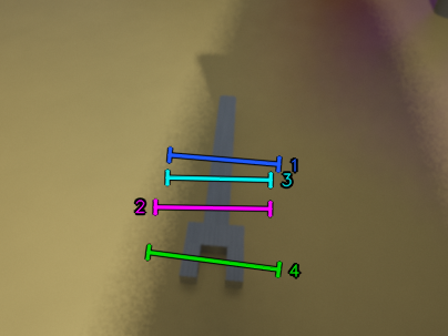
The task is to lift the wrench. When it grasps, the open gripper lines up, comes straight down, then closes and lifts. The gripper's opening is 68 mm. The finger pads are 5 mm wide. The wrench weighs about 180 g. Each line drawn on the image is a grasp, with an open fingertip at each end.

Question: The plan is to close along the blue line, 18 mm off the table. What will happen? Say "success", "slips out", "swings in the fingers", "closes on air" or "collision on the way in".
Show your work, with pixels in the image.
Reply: Open fingertips: (169, 155) and (278, 164)
Way in: clear.
Between the pads: nothing. They close 10 mm short of it.
Answer: closes on air
